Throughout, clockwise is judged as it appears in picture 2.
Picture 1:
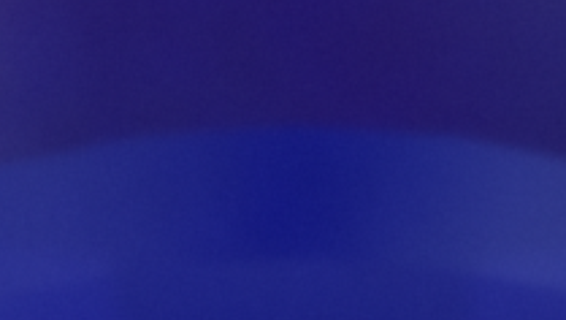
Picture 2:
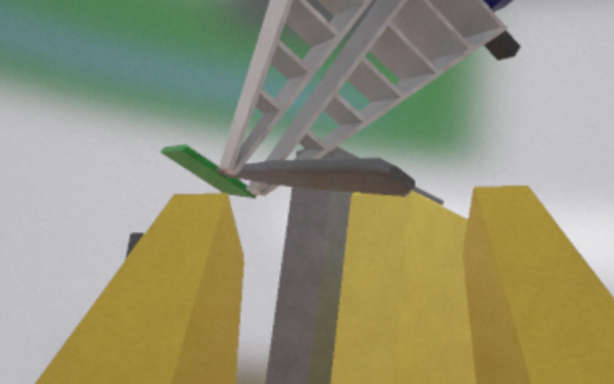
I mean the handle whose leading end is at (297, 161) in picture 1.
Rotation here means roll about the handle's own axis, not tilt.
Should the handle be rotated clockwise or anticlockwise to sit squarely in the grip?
Clockwise
